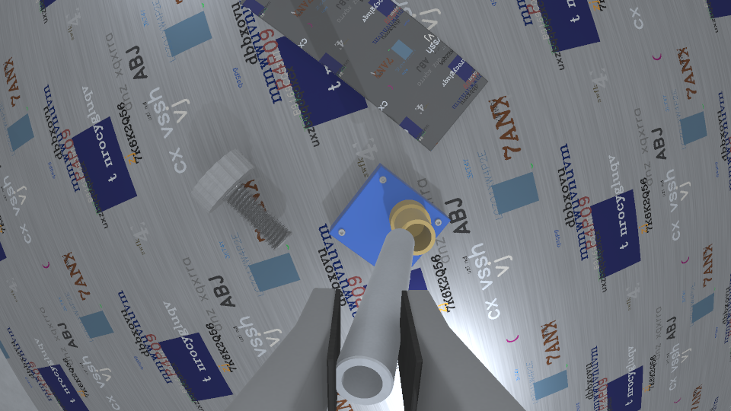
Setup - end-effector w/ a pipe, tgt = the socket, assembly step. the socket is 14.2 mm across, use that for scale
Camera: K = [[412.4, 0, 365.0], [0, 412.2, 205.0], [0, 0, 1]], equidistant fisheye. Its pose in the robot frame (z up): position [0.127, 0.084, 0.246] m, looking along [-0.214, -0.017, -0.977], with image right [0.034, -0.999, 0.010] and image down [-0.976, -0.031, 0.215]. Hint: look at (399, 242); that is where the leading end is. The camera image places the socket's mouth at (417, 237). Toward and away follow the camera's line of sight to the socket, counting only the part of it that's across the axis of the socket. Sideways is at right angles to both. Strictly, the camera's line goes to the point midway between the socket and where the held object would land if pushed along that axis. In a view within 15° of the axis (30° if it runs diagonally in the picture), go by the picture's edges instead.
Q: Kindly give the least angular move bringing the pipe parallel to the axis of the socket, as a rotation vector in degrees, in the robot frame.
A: [9, 0, 0]

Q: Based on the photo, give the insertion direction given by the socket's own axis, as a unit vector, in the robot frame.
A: [0.00, 0.00, -1.00]

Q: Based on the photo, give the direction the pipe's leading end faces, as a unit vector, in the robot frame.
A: [-0.01, -0.16, -0.99]

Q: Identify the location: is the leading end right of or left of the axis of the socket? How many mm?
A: left, 8.7 mm

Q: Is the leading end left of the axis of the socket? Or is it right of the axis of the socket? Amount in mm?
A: left, 8.7 mm

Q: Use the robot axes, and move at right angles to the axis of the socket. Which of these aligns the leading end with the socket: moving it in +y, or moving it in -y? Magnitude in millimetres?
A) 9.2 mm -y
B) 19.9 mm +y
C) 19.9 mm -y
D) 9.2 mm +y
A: A

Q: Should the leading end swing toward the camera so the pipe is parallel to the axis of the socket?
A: yes

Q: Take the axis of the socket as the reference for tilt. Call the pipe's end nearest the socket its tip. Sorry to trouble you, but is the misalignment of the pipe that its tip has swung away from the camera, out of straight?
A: Yes
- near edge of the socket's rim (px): (412, 224)
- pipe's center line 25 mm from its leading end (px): (395, 260)
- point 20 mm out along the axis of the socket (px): (423, 250)
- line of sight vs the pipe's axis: 17°
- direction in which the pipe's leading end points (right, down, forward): [0.15, -0.20, 0.97]
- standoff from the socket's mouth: 7.9 mm
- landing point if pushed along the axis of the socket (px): (398, 237)
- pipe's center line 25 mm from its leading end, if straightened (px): (405, 261)
